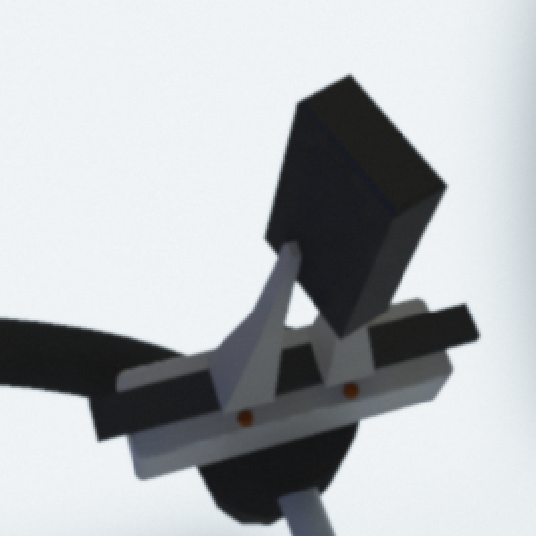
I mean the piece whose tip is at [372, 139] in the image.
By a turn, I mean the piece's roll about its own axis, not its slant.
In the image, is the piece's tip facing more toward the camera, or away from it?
toward
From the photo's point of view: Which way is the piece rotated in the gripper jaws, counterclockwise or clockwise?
counterclockwise
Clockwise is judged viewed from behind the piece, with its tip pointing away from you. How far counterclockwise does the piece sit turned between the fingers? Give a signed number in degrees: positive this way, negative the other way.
-18
